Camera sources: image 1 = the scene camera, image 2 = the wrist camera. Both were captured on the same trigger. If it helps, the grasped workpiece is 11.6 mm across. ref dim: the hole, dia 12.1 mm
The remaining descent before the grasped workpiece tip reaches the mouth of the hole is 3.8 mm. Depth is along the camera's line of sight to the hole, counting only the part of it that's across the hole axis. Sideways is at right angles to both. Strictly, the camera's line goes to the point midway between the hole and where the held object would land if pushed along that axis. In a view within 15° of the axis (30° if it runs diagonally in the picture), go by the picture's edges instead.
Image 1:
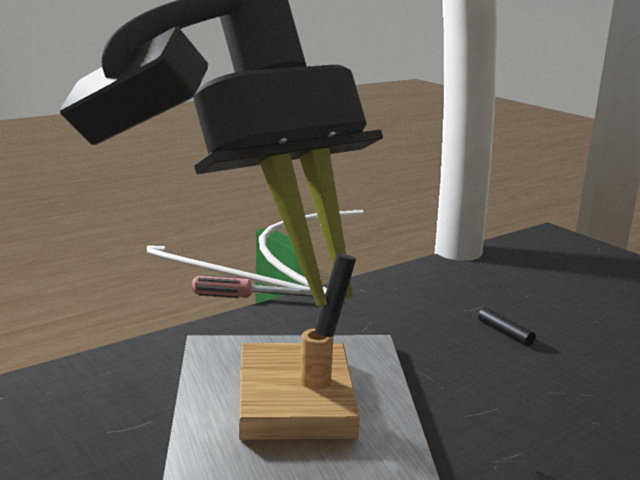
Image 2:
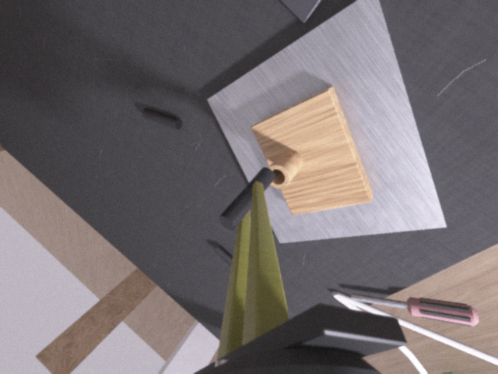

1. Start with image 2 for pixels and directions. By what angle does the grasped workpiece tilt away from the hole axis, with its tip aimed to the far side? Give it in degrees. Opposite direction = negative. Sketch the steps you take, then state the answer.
If it were straight, the grasped workpiece would be seen about 35° from end-on
It's seen about 53° from end-on
Its rear end leans 53 - 35 = 18° to the far side, so its tip points to the near side
=> -18
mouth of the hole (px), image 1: [317, 335]
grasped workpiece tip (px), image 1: [324, 333]
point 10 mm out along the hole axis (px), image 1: [318, 320]
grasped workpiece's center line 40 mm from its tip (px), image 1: [343, 268]
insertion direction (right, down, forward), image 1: [-0.04, 0.93, 0.36]
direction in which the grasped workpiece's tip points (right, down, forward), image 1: [-0.27, 0.95, 0.16]
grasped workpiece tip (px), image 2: [268, 173]
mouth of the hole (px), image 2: [277, 177]
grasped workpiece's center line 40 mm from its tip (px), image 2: [233, 214]
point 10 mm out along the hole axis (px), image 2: [271, 183]
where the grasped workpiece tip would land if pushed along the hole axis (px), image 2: [270, 171]
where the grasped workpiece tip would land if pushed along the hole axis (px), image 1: [323, 339]
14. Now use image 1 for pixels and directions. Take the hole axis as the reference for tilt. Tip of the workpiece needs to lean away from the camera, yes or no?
Yes
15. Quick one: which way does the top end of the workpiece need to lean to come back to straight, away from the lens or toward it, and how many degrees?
Toward the lens, 12°
